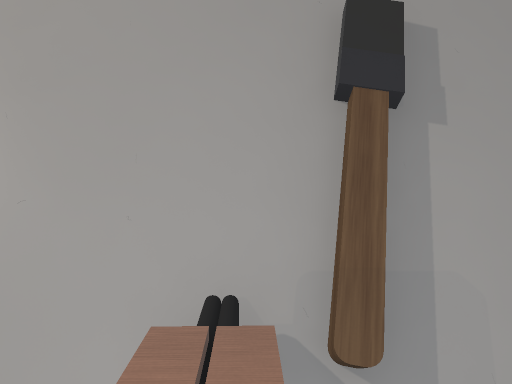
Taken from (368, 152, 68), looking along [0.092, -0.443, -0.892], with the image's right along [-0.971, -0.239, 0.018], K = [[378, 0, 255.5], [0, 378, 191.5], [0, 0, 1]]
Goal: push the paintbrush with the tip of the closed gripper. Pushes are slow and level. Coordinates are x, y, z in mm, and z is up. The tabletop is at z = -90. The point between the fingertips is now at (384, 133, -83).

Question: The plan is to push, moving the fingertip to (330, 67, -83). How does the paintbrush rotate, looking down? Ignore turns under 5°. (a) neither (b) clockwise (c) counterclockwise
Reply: c

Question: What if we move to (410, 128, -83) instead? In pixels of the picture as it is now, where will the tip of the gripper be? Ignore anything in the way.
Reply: (161, 291)

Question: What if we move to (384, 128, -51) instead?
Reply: (220, 288)
